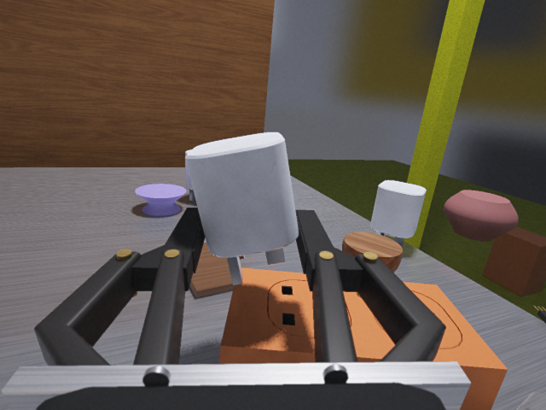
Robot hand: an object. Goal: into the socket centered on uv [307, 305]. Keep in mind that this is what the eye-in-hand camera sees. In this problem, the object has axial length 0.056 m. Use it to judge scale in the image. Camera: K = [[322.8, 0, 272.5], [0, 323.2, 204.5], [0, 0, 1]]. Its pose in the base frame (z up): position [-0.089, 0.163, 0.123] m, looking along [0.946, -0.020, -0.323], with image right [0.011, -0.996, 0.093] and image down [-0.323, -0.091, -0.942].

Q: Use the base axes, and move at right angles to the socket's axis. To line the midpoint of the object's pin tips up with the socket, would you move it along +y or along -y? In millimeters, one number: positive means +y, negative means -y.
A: -24
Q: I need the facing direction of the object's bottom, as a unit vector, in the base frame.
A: [0.00, -0.25, -0.97]
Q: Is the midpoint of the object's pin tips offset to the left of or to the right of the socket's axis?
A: left
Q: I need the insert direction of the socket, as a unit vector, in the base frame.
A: [0.00, 0.00, -1.00]
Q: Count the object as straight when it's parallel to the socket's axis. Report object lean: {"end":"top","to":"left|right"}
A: {"end":"top","to":"left"}
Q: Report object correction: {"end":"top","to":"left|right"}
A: {"end":"top","to":"right"}
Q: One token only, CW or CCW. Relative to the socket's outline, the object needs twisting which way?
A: CW
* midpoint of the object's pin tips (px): (260, 264)
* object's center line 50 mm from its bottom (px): (238, 156)
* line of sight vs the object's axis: 61.5°
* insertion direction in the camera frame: [-0.09, 0.94, 0.32]
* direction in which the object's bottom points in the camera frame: [0.16, 0.93, 0.32]
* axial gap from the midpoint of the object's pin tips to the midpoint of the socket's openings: 19 mm
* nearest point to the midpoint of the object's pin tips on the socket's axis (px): (313, 270)
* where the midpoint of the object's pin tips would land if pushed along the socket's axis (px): (257, 299)
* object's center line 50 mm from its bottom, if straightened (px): (270, 155)
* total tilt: 14.7°
